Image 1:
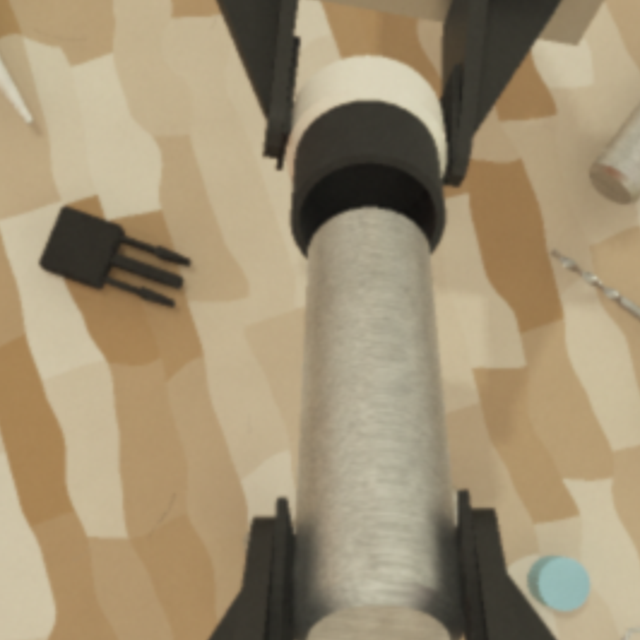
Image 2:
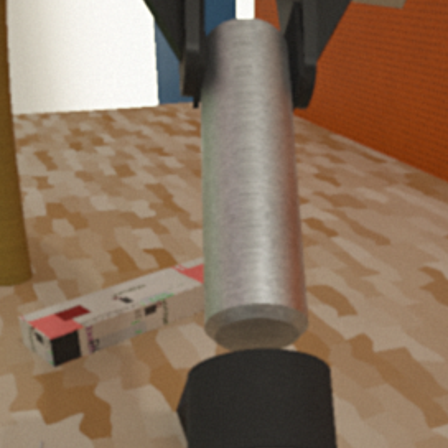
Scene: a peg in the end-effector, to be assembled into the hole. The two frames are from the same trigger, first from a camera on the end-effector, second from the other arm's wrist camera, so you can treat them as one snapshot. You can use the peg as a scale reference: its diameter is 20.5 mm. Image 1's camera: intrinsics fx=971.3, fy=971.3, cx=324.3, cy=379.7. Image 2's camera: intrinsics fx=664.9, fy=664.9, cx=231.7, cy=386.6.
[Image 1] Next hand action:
It's lined up and straight, so slide it straight in.
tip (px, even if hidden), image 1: [368, 251]
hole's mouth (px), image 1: [367, 222]
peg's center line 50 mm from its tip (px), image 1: [374, 483]
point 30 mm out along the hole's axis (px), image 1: [370, 338]
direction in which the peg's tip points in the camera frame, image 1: [0.02, -0.71, 0.71]
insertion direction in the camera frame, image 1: [0.02, -0.71, 0.71]
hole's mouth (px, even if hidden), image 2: [258, 377]
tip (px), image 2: [256, 336]
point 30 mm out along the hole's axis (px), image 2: [252, 241]
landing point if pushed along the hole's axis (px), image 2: [258, 377]
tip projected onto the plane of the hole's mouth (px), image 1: [367, 222]
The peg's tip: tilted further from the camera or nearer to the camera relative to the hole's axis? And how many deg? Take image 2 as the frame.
0°
